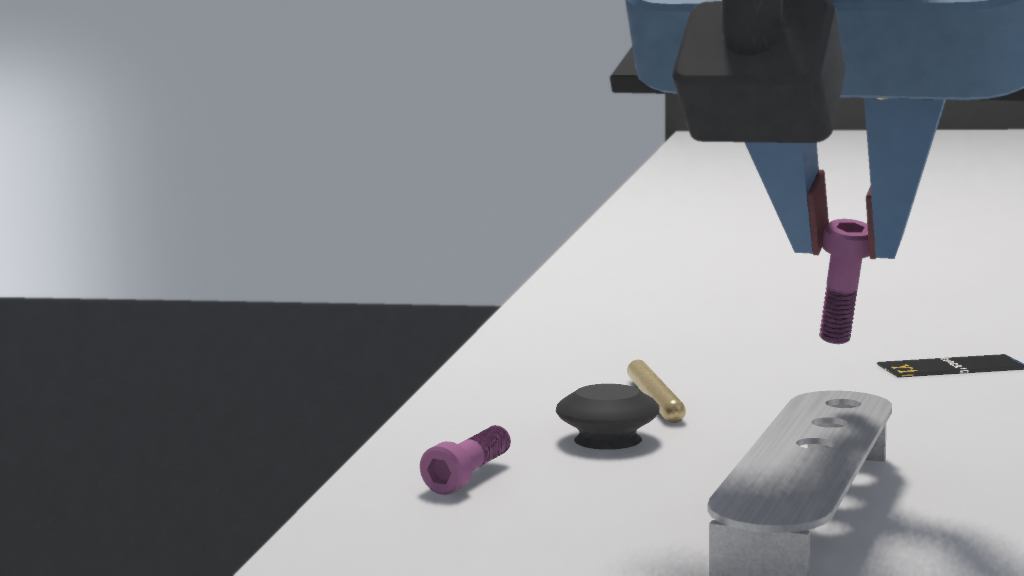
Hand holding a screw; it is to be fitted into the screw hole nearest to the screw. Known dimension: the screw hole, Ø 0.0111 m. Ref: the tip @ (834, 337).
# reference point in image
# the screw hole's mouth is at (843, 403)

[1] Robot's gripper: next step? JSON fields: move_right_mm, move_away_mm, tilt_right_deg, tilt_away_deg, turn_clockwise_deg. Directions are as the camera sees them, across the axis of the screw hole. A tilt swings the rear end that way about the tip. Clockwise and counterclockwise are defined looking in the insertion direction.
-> {"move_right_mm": 3.0, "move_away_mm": 3.1, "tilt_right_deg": -6, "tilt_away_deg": 13, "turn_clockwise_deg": 0}
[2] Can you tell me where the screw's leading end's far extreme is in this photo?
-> (835, 330)
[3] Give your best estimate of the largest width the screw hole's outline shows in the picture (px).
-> 36 px
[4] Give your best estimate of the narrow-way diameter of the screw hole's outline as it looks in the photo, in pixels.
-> 9 px
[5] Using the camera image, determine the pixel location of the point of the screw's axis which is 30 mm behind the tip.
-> (847, 250)
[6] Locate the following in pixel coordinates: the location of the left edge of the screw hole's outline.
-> (825, 402)
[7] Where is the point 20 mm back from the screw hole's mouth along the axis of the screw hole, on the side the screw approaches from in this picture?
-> (844, 342)
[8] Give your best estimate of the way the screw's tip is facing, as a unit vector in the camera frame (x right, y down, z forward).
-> [-0.04, 0.90, 0.43]
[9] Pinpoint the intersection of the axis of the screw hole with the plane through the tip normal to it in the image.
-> (844, 335)
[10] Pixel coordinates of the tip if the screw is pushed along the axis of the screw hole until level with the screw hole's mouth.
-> (833, 405)
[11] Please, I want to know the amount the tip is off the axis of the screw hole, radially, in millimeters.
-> 4.3 mm
